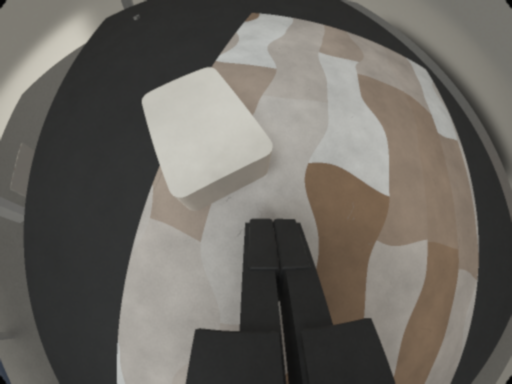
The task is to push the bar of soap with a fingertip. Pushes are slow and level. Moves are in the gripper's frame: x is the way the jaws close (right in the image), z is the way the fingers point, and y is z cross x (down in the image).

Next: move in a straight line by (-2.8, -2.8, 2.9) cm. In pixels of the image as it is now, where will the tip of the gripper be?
(219, 160)

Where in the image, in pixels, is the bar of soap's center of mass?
(199, 128)

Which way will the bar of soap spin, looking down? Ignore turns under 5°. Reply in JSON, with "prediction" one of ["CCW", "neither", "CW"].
{"prediction": "neither"}
